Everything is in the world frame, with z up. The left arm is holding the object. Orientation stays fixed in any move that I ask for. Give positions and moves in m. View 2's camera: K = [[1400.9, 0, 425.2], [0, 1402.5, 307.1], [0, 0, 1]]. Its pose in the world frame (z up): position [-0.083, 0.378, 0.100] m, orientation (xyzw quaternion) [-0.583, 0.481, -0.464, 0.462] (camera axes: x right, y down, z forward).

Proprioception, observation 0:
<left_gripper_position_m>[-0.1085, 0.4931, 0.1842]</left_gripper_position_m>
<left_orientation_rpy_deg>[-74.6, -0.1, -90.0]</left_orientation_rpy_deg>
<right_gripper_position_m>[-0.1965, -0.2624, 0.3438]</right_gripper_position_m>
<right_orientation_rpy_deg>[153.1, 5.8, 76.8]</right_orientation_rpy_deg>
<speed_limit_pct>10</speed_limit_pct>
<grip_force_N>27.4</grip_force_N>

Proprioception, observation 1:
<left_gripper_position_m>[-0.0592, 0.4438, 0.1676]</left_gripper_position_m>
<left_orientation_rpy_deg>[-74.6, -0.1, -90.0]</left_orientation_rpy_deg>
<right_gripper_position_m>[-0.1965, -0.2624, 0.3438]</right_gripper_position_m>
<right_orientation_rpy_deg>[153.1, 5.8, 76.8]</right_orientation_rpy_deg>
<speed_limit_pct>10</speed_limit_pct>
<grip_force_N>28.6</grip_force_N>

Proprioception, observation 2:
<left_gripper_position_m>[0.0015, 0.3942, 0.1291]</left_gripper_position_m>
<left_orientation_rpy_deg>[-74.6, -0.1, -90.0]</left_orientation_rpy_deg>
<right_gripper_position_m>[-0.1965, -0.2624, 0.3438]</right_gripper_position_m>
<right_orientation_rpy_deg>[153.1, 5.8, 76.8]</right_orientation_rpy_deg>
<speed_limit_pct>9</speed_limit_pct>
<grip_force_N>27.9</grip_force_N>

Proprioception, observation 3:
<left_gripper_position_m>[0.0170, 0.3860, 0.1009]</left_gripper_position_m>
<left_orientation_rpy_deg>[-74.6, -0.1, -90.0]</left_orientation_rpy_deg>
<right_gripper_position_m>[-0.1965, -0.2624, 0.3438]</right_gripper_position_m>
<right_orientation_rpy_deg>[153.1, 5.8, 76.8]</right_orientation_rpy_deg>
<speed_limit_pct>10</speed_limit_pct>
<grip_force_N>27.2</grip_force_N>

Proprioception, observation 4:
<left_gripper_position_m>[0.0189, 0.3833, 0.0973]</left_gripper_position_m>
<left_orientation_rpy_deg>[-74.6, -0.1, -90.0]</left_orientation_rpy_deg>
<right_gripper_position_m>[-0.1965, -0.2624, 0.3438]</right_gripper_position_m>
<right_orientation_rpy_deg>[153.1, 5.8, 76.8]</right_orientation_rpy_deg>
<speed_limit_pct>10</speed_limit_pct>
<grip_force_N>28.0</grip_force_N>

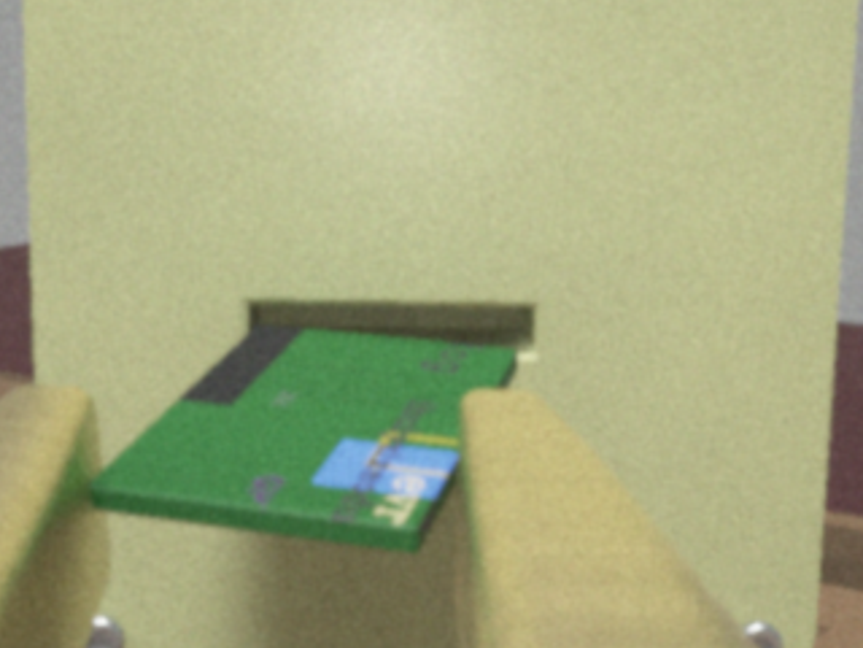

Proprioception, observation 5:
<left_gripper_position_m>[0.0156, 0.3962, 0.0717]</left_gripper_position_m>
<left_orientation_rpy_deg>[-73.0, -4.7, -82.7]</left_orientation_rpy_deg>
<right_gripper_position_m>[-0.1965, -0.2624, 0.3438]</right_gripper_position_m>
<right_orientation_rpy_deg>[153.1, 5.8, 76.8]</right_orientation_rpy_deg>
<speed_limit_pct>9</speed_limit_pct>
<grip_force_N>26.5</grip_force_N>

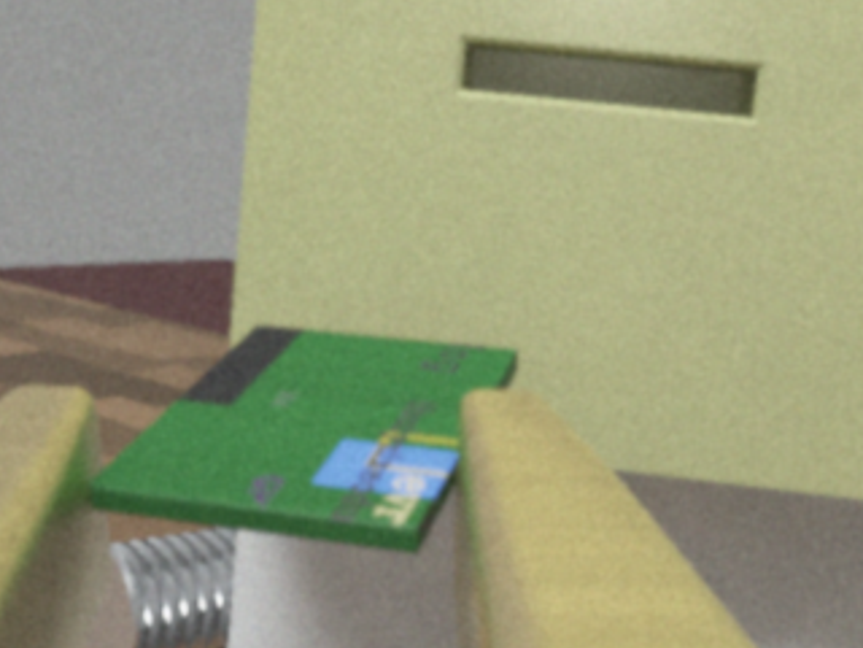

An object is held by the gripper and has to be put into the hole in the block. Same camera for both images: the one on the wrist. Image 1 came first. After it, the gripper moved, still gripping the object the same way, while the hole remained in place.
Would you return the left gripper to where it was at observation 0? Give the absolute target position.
[-0.1085, 0.4931, 0.1842]

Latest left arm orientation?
[-73.0, -4.7, -82.7]
